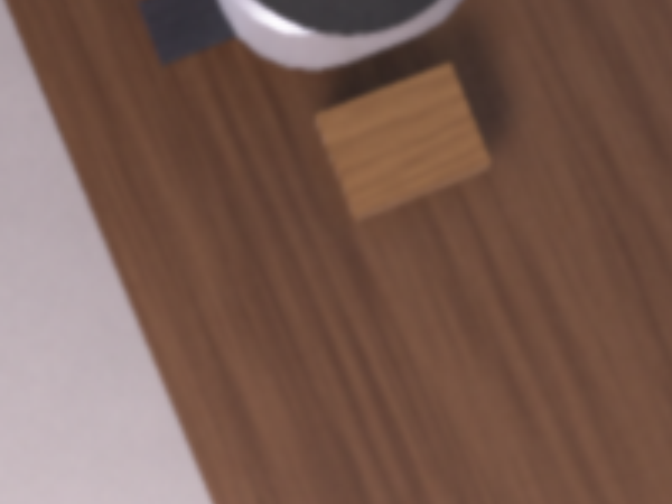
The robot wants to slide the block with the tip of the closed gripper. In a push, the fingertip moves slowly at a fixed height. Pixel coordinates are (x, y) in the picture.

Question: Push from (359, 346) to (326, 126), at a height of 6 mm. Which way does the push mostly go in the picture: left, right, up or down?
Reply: up

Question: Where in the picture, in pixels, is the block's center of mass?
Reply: (402, 142)

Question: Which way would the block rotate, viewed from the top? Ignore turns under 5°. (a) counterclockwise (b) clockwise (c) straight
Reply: b
